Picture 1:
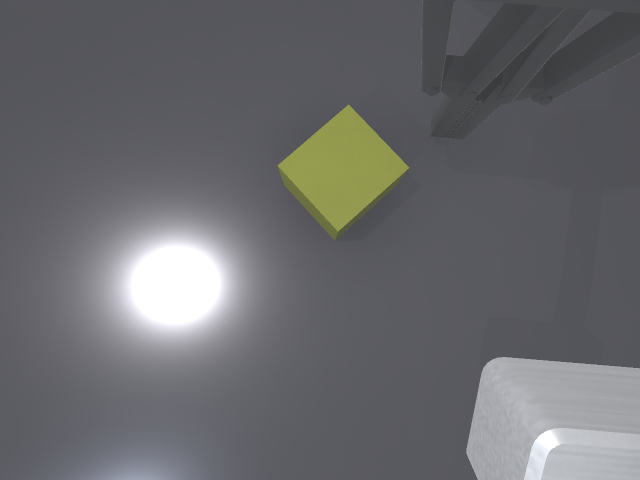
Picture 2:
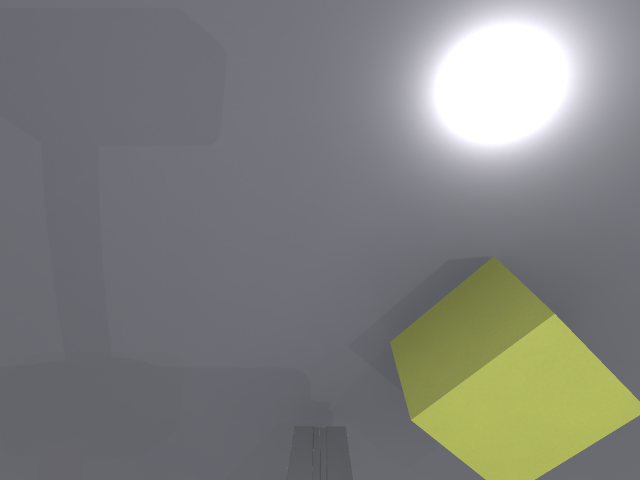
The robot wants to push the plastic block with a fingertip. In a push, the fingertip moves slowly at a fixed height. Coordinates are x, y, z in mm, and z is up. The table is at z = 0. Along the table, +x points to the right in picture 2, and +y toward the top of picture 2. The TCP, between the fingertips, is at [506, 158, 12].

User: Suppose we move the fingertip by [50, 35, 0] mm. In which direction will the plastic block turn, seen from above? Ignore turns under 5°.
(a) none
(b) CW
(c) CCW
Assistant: b

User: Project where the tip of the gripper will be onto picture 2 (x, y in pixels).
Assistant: [483, 353]

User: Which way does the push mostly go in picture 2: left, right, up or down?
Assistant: right
